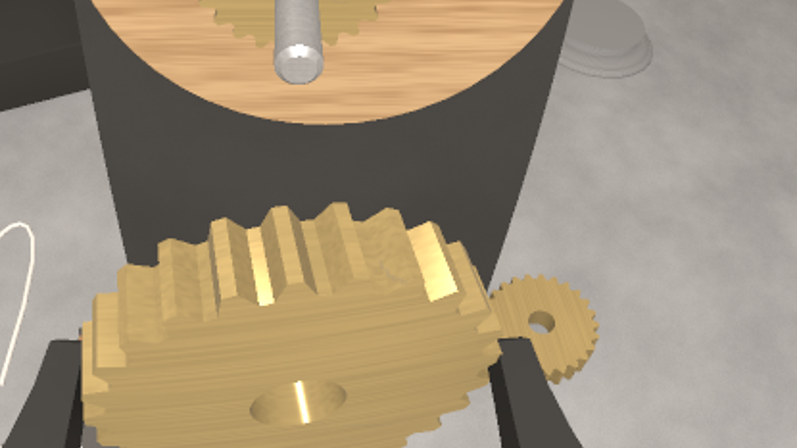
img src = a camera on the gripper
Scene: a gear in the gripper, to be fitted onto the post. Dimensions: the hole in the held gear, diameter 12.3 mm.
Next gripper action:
Swing the gear's rear end 8.9° left, pivoting on its leading end. Shift the gear 3.2 mm right and 3.4 mm to the far side. Then slide it straight on.
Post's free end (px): [299, 70]
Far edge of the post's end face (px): [299, 83]
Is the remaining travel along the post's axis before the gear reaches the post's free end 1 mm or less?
No
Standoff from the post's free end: 62.3 mm
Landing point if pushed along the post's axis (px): [282, 56]
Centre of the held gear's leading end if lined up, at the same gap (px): [309, 349]
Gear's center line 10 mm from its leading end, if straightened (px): [285, 403]
